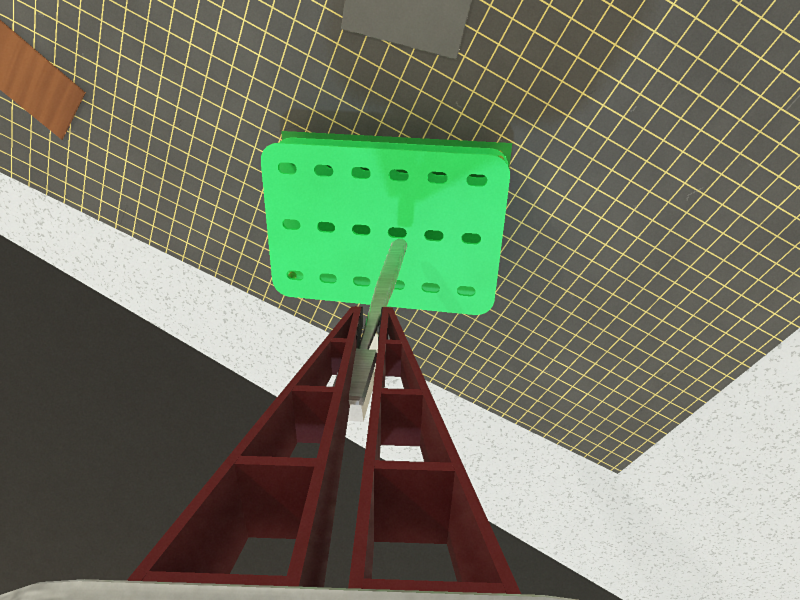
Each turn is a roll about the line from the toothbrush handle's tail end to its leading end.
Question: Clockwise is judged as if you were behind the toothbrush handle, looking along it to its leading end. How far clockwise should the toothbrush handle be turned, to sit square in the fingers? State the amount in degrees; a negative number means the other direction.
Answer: 4
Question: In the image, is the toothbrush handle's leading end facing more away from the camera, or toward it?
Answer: Away
